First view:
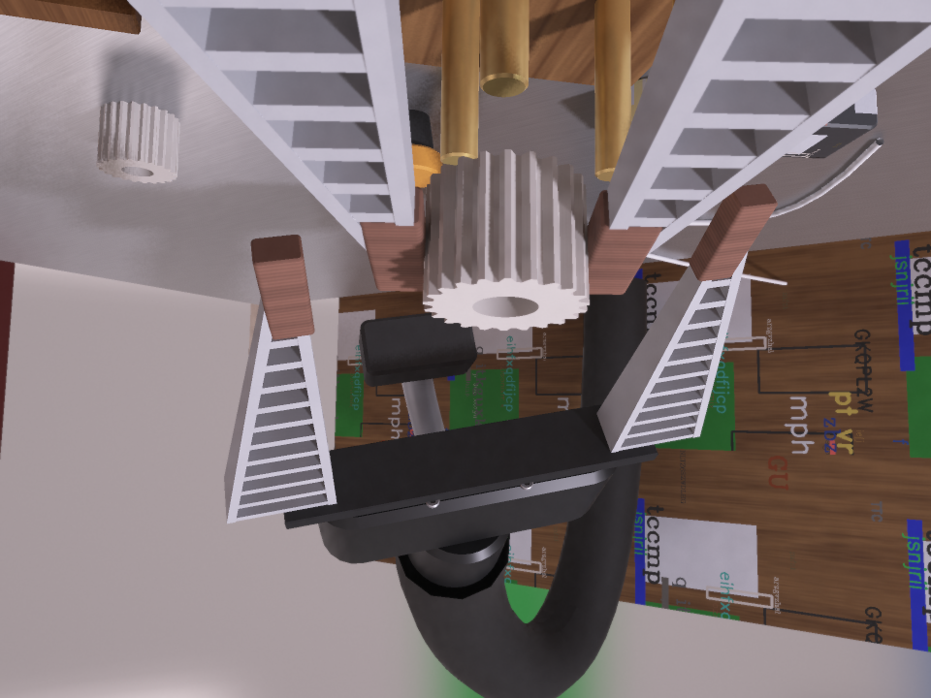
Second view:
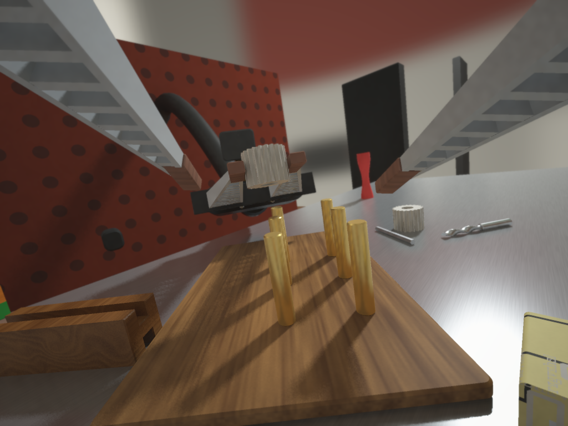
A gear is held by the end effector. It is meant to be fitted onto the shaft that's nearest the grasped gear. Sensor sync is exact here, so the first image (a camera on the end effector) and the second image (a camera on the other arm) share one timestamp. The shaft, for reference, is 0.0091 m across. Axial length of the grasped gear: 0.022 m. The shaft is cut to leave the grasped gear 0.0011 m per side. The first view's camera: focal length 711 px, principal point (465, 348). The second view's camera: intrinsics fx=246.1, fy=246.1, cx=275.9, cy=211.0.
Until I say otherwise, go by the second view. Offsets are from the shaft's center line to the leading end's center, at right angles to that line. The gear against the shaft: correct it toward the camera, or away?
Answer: toward the camera

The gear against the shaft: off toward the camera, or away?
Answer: away

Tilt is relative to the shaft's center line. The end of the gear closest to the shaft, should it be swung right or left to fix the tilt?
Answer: It should be swung left.

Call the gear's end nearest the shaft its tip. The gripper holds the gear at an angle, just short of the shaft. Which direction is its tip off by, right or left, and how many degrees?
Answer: Right, 2 degrees

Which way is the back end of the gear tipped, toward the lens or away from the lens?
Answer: Away from the lens

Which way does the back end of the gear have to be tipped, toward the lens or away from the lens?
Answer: Toward the lens
